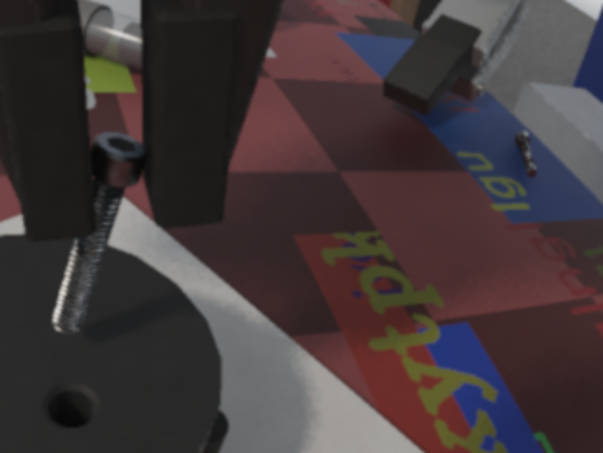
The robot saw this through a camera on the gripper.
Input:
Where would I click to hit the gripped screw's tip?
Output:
(66, 324)

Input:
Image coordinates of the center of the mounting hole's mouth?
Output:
(71, 405)

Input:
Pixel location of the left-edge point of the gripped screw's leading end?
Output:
(51, 321)

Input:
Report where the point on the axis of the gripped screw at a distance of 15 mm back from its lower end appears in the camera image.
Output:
(104, 199)

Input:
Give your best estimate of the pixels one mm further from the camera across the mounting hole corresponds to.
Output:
8.5

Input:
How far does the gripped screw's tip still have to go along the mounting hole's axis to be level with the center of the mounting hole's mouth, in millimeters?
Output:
3 mm

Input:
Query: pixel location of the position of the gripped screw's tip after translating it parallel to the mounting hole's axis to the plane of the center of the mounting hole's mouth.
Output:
(65, 345)

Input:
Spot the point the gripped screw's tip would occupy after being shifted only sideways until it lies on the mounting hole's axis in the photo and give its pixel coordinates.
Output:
(73, 385)

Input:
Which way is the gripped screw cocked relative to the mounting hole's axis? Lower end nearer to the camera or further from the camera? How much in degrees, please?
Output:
Nearer, 5°

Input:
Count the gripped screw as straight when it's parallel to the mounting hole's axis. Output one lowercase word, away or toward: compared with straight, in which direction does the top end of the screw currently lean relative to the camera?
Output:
away

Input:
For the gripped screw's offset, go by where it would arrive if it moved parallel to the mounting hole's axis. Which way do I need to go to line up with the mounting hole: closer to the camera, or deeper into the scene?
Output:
Closer to the camera.
